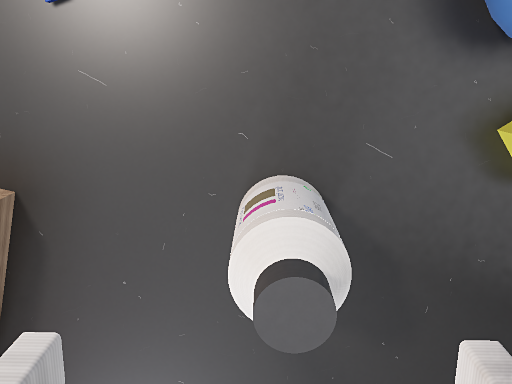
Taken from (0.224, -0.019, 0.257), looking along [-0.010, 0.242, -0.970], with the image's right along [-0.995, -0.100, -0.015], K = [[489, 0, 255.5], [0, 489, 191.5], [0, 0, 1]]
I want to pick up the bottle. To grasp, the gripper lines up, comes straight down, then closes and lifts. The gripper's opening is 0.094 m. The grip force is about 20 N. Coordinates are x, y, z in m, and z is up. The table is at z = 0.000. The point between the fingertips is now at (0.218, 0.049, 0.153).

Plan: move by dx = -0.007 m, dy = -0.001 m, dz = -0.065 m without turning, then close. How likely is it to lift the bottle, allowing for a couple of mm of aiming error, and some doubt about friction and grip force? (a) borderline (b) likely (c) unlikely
a

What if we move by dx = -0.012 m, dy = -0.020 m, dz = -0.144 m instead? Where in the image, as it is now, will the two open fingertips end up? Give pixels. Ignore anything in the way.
(197, 168) and (379, 171)

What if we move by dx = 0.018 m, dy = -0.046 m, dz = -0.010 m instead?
(8, 154) and (404, 160)
